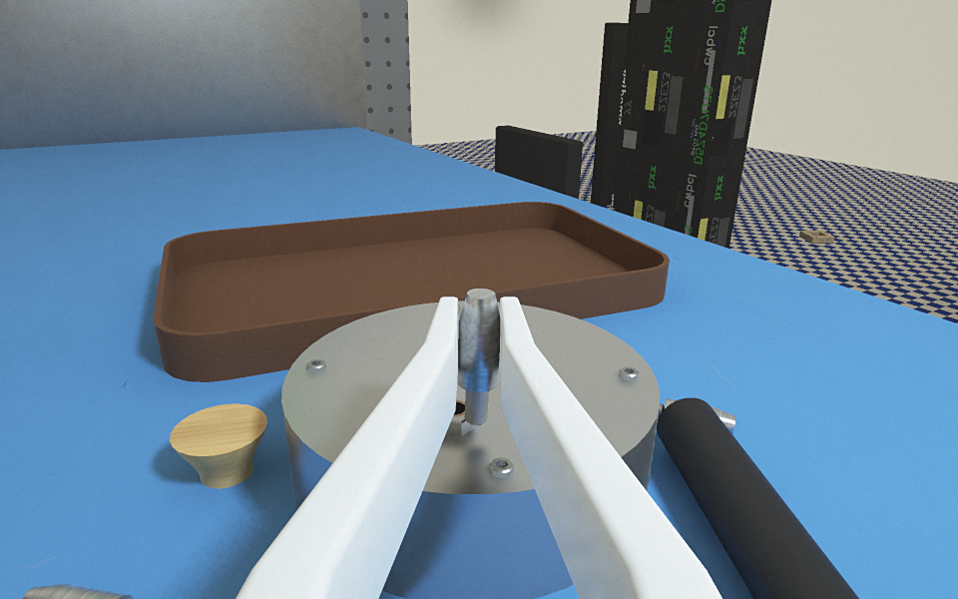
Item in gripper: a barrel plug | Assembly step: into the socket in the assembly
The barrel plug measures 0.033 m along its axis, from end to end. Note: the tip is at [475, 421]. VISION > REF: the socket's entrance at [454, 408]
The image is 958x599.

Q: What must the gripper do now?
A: Shift the barrel plug 5 mm left and 6 mm away from the camera. Then guide it straight in.
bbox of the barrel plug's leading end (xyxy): [468, 417, 483, 425]
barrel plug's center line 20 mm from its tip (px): [478, 347]
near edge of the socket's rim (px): [453, 414]
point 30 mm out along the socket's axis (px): [453, 298]
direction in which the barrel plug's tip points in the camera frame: [-0.04, 0.92, 0.38]

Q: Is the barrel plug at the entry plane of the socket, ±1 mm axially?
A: yes
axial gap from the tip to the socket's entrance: 0 mm
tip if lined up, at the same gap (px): [454, 407]
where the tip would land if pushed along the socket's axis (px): [475, 422]
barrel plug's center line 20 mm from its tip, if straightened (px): [476, 347]
